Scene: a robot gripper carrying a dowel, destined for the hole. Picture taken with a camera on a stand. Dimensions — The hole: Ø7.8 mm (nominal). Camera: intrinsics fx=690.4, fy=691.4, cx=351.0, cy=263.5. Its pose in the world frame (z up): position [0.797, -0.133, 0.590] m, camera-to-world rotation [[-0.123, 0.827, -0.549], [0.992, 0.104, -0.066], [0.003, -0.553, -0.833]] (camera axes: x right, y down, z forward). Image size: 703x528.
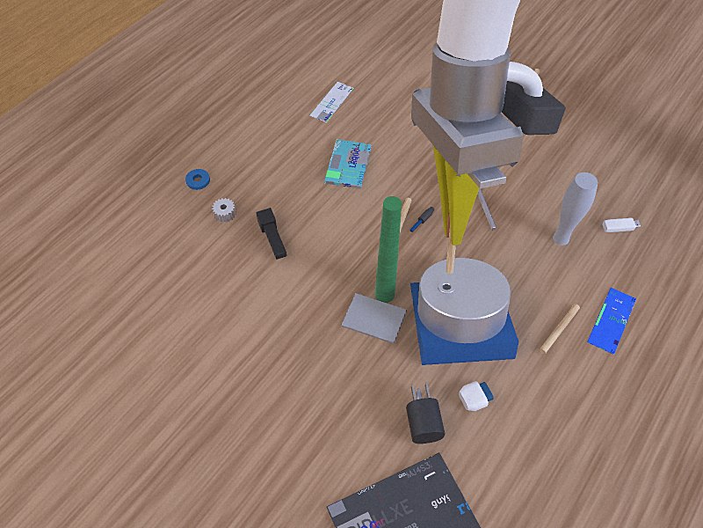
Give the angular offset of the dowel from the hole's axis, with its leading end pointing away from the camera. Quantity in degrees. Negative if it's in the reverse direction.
0
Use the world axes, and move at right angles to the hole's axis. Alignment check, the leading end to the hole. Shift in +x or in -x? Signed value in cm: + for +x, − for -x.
0.05
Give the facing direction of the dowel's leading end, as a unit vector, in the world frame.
[0.26, 0.06, -0.96]
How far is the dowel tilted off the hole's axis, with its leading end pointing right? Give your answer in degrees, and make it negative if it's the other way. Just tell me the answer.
0
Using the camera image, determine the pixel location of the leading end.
(449, 271)
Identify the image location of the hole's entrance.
(446, 286)
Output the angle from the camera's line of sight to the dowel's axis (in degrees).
49
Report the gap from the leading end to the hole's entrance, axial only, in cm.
1.79
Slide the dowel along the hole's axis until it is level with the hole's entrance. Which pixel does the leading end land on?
(447, 286)
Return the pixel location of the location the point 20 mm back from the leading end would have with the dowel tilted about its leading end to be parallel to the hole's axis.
(451, 254)
